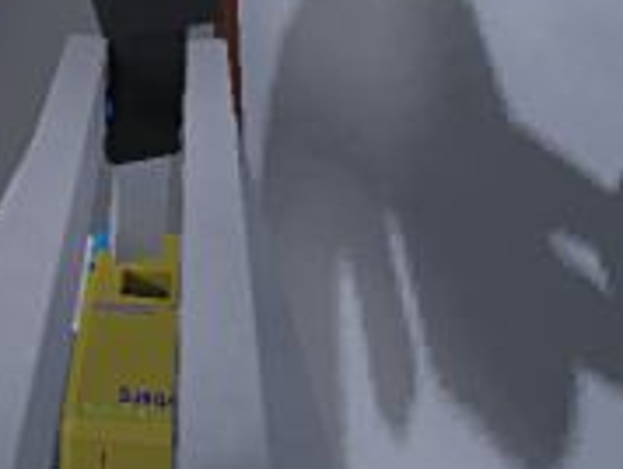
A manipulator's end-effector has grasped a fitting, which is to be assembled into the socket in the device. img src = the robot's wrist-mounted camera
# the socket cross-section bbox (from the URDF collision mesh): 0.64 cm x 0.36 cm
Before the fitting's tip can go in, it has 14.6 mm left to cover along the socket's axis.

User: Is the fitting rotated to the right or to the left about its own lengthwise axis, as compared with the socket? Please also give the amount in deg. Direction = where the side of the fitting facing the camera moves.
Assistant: Right, 19.9°
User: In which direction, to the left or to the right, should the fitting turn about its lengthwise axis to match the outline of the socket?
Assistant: Left
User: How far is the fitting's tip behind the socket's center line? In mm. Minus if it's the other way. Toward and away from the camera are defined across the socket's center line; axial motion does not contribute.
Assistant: -6.6
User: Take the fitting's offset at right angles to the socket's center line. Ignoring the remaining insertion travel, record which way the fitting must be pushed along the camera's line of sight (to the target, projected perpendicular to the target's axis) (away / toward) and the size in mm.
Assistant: Away, 6.6 mm
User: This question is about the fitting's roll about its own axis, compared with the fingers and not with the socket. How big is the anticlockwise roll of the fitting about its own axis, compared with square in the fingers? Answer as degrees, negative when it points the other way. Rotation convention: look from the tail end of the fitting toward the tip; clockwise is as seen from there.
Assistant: 17.2
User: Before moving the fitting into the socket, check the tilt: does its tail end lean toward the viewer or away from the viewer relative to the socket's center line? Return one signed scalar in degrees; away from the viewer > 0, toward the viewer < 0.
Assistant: 3.1
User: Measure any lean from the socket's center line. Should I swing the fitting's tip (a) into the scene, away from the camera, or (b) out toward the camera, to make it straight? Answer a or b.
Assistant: a
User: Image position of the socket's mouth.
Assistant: [146, 283]
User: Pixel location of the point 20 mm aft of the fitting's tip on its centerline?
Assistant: [144, 117]
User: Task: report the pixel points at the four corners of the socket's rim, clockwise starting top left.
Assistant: [124, 268], [171, 272], [169, 298], [120, 294]
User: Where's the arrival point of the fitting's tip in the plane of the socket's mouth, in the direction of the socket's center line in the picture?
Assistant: [132, 332]
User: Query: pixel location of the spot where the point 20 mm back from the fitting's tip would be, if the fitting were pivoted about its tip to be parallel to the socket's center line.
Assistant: [141, 124]
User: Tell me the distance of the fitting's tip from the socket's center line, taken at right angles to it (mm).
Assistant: 6.8 mm
